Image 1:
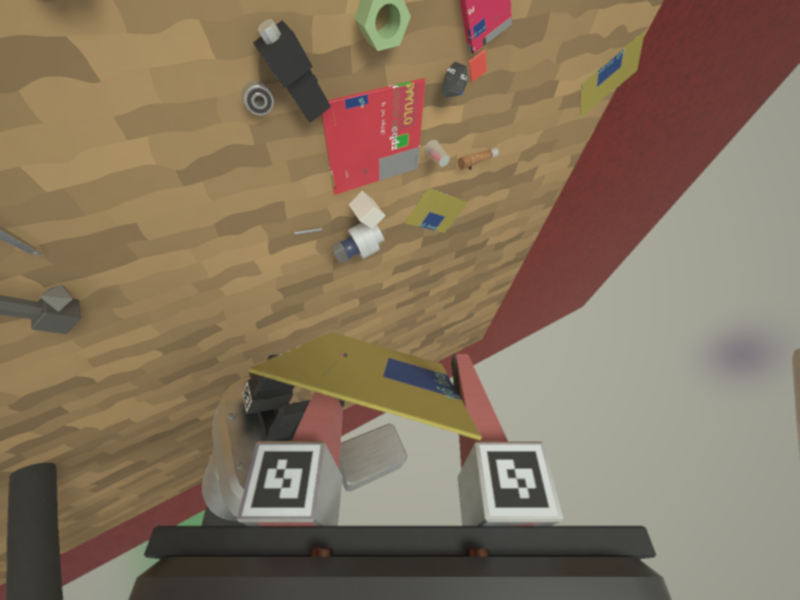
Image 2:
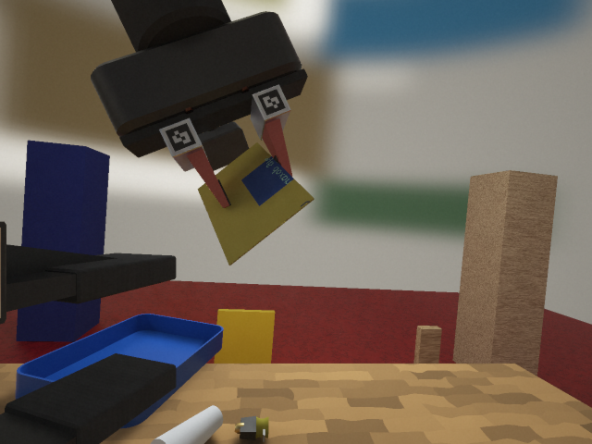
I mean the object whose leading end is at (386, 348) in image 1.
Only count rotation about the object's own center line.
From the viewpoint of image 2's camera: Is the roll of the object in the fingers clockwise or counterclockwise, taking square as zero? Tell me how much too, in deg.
16° counterclockwise
